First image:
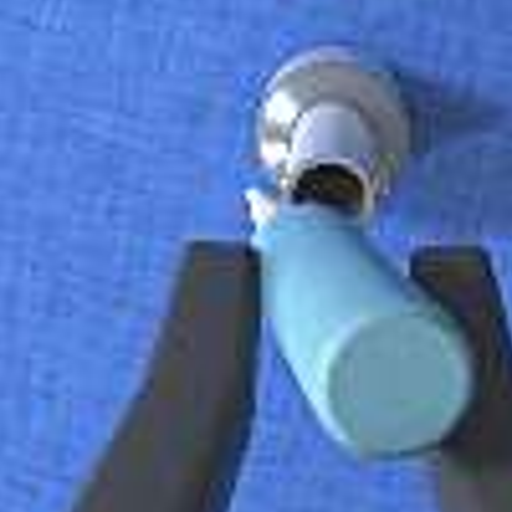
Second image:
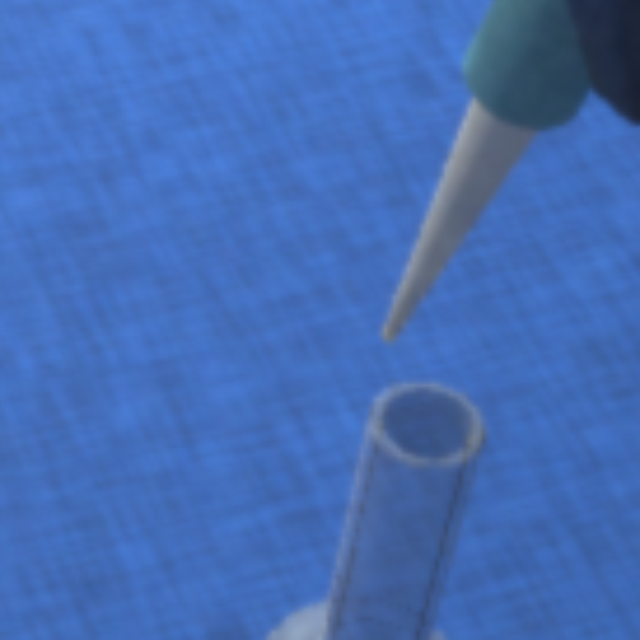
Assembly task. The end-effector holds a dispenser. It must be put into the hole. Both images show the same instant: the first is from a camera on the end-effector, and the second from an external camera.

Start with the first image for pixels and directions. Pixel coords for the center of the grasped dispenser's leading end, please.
(253, 192)
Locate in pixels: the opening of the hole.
(329, 200)
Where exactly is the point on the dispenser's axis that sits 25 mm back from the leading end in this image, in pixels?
(278, 225)
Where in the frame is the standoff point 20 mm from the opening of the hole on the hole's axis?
(328, 233)
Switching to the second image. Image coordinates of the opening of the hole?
(428, 423)
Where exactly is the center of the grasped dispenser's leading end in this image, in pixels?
(388, 336)
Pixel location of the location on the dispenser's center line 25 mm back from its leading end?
(456, 208)
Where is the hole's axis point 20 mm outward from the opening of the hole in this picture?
(456, 307)
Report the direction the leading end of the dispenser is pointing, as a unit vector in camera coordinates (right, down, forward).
[-0.16, 0.54, 0.82]
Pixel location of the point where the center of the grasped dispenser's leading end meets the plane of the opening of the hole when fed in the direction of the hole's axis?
(383, 359)
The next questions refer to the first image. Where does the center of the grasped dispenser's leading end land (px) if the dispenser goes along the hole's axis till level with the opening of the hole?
(255, 186)
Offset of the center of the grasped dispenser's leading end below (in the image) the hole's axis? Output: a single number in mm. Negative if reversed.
-2
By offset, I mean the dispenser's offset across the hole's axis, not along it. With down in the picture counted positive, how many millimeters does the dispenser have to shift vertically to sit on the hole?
2 mm
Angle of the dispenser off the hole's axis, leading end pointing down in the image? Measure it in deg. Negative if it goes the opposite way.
3
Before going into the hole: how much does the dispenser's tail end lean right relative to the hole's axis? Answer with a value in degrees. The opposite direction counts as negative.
10
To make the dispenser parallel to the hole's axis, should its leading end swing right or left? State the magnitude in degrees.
10° right
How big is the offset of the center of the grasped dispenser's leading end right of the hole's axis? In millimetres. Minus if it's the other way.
-11
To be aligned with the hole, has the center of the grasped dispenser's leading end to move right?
yes
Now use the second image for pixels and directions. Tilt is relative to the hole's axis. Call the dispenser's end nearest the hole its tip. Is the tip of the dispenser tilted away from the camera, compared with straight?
Yes
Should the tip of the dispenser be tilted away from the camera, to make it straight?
No
